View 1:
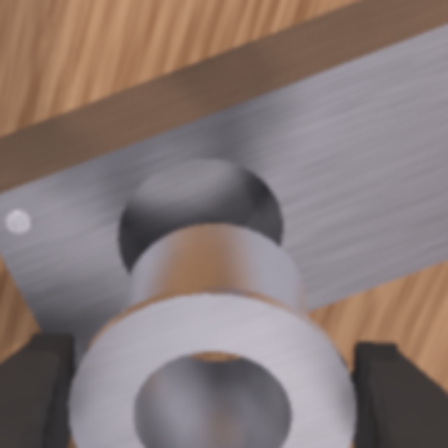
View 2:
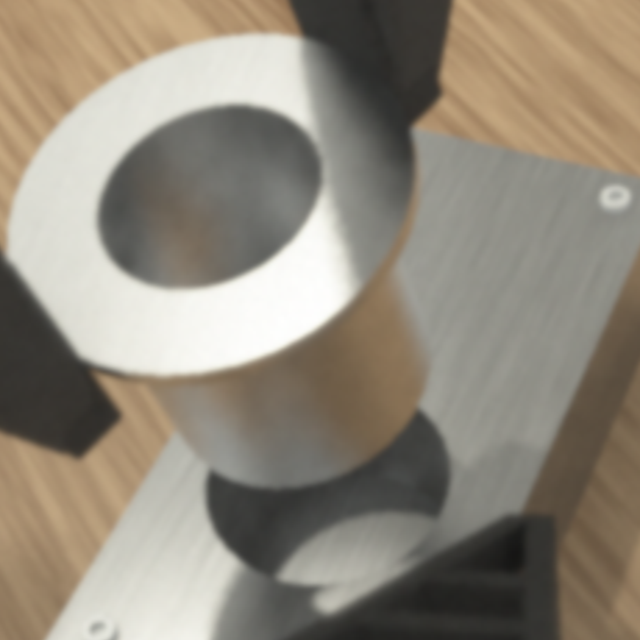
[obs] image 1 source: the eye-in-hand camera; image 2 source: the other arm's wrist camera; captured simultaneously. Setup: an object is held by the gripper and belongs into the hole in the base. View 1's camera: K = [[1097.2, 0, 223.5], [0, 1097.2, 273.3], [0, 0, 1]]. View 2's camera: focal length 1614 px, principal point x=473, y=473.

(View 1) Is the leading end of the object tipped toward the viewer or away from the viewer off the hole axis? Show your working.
Leading end at x=215, y=304
20 mm back along its center line: x=213, y=377
If it were straight, that would be at x=235, y=378
The difference has a component of 6.3 px toward the viewer
At about 5.61 px/mm, that's 6.3 / 5.61 = 1.1 mm
Its tail end leans asin(1.1 / 20) = 3° that way, so its leading end points away from the viewer
=> away

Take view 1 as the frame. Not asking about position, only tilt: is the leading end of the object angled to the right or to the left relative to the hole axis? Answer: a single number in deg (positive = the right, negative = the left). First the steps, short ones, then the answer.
Leading end at x=215, y=304
20 mm back along its center line: x=213, y=377
If it were straight, that would be at x=235, y=378
The difference has a component of 20.9 px to the left
At about 7.01 px/mm, that's 20.9 / 7.01 = 3.0 mm
Its tail end leans asin(3.0 / 20) = 9° that way, so its leading end points to the right
=> 9
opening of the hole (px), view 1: x=201, y=235
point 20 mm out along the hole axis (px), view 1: x=218, y=295
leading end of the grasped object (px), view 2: x=300, y=369
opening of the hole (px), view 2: x=327, y=478
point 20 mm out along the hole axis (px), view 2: x=300, y=370
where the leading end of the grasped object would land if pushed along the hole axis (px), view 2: x=329, y=485
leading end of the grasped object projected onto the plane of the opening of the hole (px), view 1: x=197, y=239
